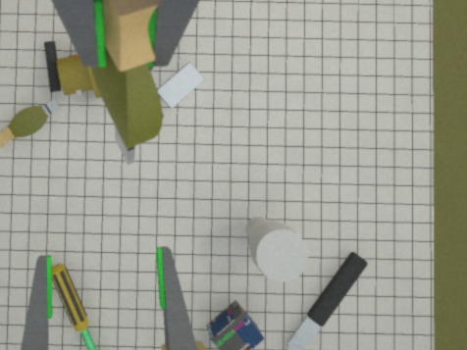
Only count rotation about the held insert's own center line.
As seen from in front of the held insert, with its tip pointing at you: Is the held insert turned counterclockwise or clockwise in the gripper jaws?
clockwise
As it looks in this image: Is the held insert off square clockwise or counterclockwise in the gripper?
counterclockwise
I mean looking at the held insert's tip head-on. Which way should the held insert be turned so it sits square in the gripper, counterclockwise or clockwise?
counterclockwise
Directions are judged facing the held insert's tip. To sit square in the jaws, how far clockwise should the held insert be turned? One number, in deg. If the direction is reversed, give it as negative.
-23.7
